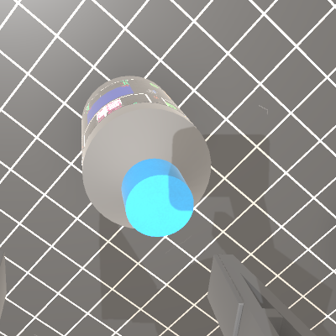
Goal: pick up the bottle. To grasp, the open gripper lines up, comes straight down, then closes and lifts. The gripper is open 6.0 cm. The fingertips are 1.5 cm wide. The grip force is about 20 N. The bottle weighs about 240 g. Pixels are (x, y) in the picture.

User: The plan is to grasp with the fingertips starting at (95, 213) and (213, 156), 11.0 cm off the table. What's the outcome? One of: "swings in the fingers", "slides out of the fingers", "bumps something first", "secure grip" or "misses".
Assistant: secure grip
